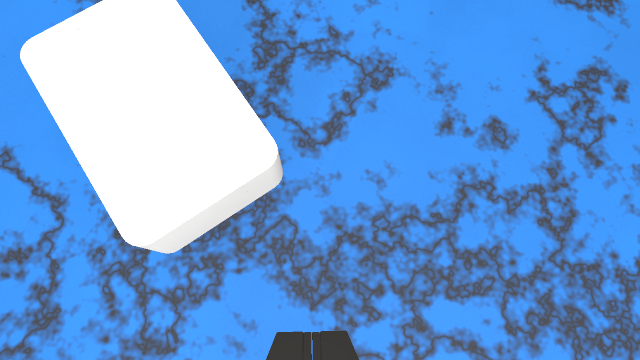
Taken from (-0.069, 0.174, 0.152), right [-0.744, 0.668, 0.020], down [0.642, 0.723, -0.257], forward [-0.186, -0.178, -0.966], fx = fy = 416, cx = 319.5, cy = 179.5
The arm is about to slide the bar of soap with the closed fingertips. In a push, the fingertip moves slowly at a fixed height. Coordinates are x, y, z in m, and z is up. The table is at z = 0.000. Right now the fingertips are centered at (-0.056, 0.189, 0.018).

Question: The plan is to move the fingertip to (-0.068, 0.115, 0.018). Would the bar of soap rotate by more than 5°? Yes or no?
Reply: No

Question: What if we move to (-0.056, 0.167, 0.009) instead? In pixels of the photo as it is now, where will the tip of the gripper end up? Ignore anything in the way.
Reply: (268, 301)

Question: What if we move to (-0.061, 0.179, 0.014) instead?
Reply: (303, 318)

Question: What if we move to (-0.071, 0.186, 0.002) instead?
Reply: (339, 313)

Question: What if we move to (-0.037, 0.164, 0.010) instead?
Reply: (215, 336)

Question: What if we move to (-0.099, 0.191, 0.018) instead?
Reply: (418, 268)
